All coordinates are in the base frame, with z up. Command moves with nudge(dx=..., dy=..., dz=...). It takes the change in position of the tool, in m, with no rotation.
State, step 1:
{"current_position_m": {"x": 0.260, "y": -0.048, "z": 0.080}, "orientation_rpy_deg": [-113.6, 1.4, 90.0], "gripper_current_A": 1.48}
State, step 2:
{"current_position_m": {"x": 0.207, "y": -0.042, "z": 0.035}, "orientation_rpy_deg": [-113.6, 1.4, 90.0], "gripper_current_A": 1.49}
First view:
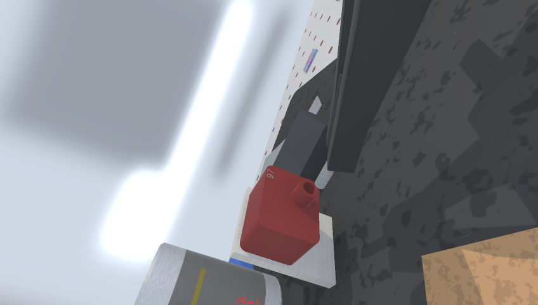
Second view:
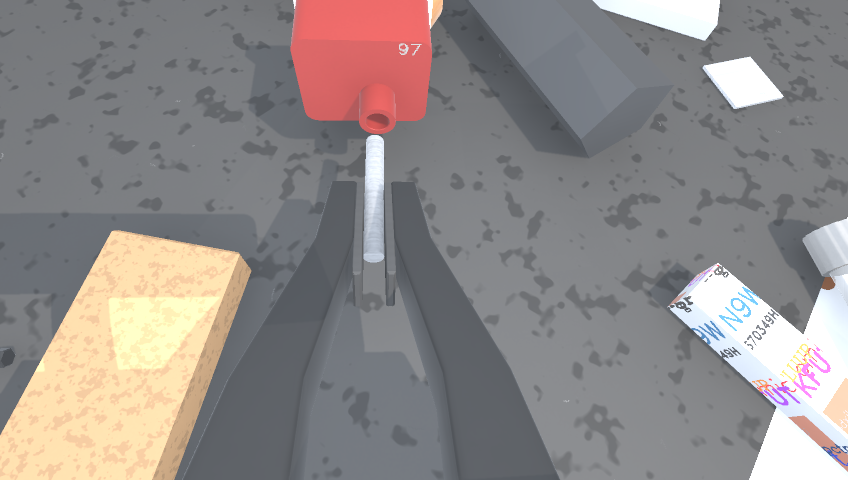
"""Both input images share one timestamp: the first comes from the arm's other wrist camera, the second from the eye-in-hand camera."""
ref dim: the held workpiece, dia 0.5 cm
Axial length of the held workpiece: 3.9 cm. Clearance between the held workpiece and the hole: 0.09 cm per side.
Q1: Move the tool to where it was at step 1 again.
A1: nudge(dx=0.053, dy=-0.006, dz=0.045)
